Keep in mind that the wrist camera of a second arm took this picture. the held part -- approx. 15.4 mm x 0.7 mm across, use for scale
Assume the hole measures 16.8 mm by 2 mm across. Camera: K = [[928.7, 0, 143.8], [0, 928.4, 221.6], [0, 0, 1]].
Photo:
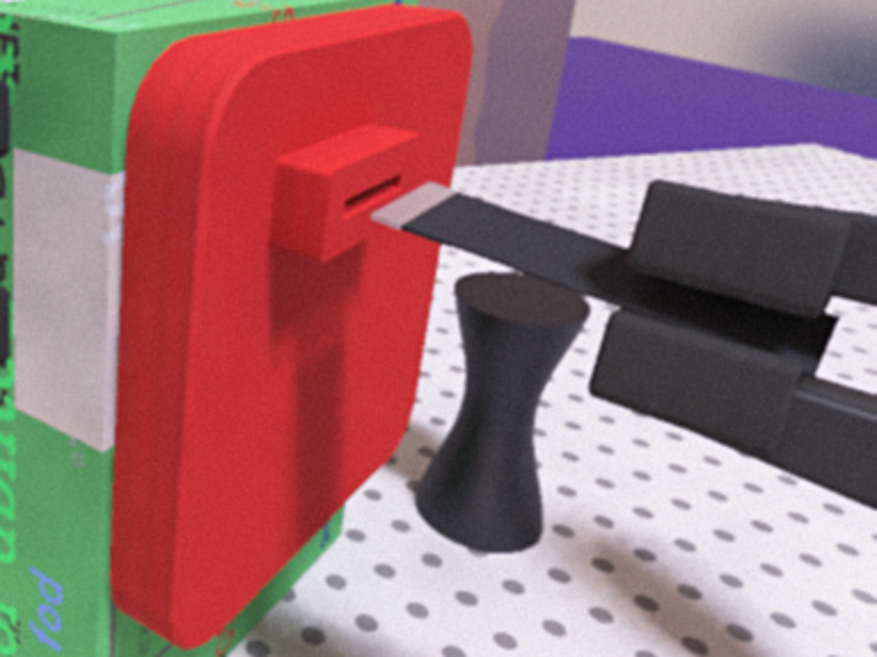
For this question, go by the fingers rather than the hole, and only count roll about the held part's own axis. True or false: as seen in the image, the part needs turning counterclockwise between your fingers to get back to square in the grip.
False

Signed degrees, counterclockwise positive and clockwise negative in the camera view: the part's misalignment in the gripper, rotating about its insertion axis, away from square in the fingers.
18°

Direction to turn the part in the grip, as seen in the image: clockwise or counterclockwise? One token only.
clockwise

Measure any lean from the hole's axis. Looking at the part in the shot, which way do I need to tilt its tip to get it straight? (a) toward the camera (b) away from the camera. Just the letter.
a

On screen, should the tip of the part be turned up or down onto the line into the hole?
down

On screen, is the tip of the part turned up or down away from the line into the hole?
up

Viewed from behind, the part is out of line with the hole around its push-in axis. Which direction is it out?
Counterclockwise

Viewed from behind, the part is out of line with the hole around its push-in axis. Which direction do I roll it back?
Clockwise
